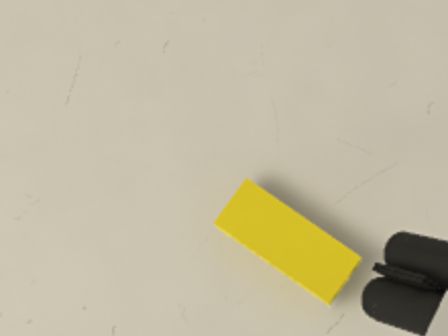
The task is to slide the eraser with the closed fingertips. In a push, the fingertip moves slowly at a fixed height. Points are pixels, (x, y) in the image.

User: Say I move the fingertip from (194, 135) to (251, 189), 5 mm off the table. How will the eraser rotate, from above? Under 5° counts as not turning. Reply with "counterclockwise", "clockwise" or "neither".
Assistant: neither
